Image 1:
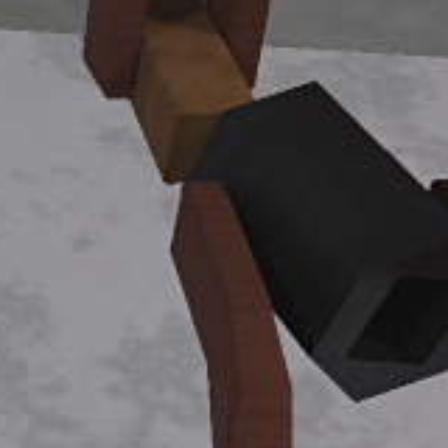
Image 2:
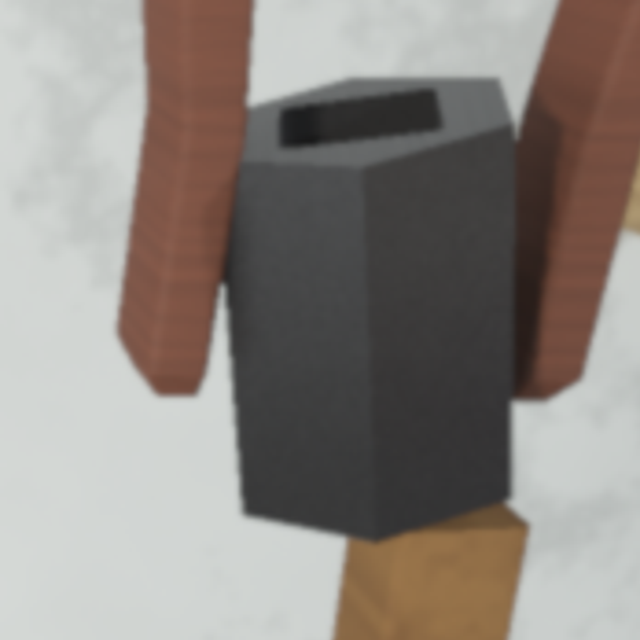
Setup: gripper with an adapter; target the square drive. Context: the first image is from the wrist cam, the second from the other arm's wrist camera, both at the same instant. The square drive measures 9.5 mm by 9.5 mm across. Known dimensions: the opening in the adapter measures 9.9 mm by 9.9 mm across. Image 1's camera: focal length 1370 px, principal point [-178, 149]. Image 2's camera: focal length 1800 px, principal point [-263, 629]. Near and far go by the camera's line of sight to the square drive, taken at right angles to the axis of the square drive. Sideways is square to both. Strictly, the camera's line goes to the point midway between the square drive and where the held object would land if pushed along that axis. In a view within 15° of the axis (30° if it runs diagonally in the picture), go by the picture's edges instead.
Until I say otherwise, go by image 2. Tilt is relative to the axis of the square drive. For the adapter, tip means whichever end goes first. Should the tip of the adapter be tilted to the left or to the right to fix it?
The tip should be tilted to the left.
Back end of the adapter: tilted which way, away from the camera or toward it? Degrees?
Toward the camera, 6°
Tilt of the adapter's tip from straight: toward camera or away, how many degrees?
Away, 6°
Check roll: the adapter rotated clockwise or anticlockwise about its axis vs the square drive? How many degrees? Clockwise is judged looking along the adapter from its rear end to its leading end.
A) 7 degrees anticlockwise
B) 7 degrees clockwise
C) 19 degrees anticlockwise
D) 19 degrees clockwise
D
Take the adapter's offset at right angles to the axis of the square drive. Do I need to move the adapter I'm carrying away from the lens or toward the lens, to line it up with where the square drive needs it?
I need to move it away from the lens.
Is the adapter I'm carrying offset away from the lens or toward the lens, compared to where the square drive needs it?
It's offset toward the lens.
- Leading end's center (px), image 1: [267, 159]
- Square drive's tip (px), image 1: [212, 148]
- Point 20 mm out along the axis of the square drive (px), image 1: [273, 276]
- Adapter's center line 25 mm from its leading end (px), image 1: [406, 315]
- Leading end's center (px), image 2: [371, 477]
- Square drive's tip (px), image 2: [440, 504]
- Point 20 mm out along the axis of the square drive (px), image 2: [486, 228]
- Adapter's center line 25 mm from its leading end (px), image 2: [358, 131]
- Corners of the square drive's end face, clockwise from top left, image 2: [351, 482], [476, 477], [534, 527], [400, 533]
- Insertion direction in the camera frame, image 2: [0.02, 0.89, 0.45]
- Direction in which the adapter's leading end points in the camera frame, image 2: [0.20, 0.86, 0.48]
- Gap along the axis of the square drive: 2 mm
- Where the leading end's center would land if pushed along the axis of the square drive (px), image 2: [367, 507]
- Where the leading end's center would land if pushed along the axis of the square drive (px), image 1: [260, 146]
